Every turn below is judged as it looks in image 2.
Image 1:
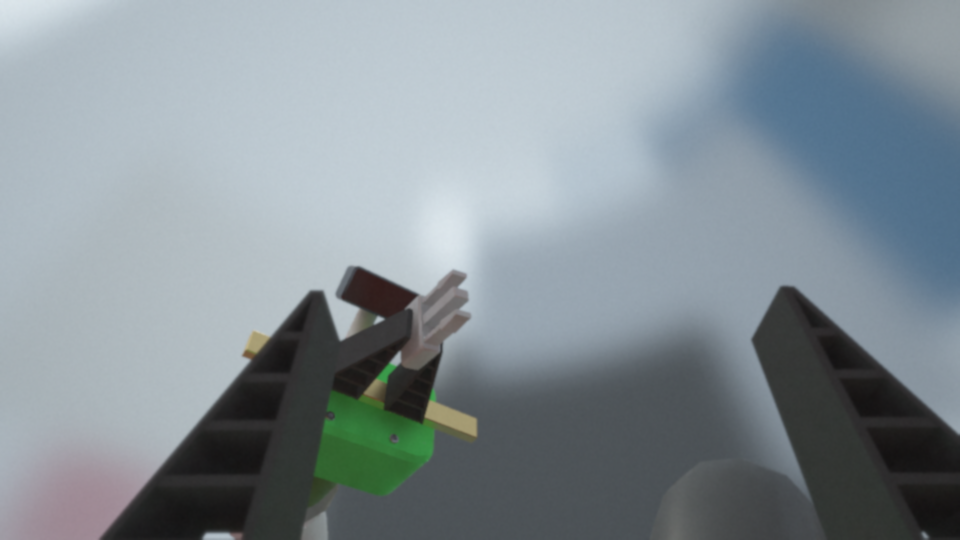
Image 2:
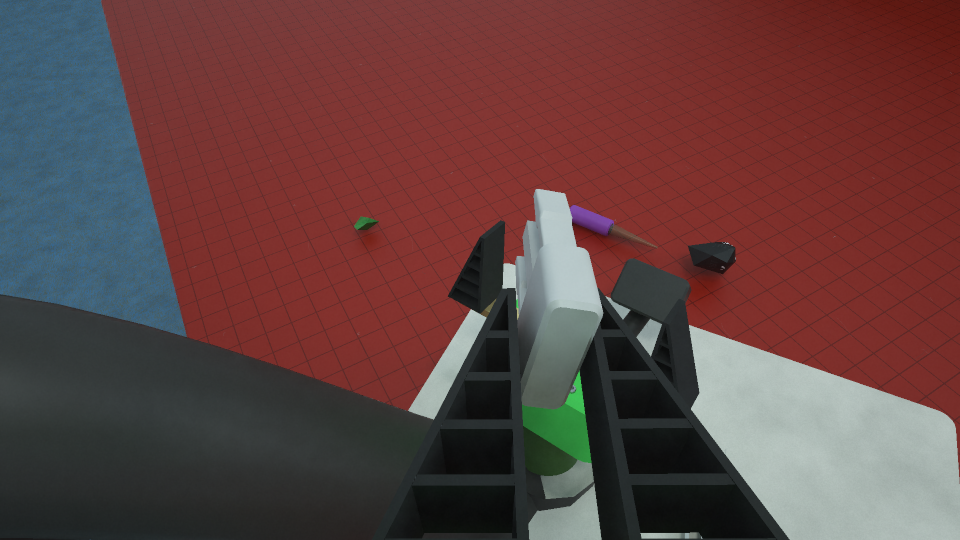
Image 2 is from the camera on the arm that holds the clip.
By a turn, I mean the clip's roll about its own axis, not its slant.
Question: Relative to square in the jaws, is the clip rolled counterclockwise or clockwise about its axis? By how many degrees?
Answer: 12° clockwise

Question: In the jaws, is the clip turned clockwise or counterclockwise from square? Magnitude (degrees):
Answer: 12° clockwise

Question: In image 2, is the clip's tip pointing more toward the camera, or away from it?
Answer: away
